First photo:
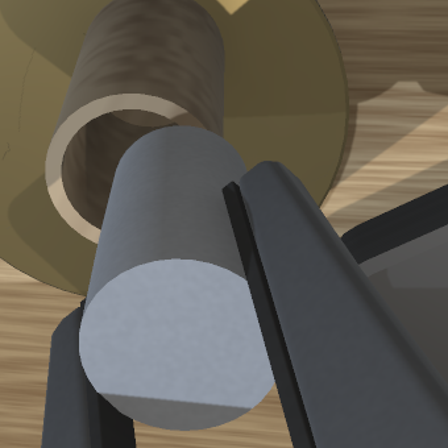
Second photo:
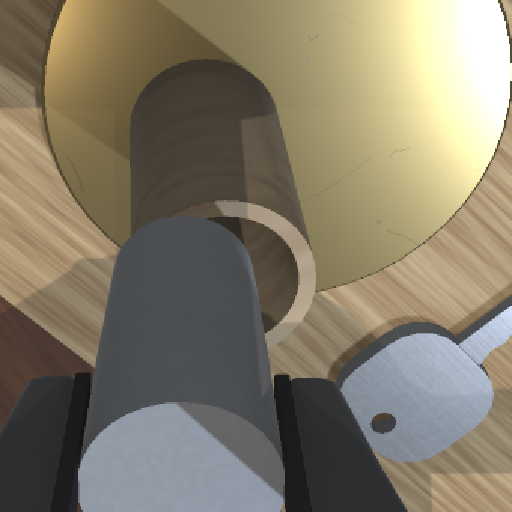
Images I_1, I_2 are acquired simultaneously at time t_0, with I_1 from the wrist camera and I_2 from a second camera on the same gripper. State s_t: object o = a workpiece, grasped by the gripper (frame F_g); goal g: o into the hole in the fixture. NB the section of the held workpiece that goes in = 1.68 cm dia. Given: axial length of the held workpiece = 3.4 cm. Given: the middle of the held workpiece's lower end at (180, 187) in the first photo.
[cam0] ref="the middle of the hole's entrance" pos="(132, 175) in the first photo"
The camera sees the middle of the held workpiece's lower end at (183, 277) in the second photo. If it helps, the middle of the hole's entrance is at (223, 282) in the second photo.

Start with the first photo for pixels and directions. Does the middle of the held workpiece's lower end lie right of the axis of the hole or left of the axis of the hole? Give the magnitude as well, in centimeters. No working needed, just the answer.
0.6 cm right
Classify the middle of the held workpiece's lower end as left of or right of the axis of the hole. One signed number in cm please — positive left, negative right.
-0.6
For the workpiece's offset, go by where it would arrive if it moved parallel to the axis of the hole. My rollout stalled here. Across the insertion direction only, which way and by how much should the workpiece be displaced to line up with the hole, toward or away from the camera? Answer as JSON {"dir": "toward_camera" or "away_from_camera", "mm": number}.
{"dir": "away_from_camera", "mm": 1}
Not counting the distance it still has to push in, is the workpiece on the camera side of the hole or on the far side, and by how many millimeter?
On the camera side, 1 mm.
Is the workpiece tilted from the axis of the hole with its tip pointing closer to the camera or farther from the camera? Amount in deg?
1.9 deg farther
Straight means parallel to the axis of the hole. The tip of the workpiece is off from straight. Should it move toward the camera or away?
toward
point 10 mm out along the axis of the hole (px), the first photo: (125, 214)
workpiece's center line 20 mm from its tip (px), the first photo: (180, 271)
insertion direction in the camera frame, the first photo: [0.21, -0.44, 0.87]
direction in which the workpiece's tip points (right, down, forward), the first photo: [0.18, -0.42, 0.89]
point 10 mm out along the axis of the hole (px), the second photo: (230, 332)
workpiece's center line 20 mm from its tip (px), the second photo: (182, 389)
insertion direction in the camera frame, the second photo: [-0.05, -0.41, 0.91]
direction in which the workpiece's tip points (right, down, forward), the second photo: [-0.01, -0.41, 0.91]
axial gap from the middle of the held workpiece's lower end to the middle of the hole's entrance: 0.4 cm
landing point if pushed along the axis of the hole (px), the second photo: (182, 256)
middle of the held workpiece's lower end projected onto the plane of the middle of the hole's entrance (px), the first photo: (182, 170)
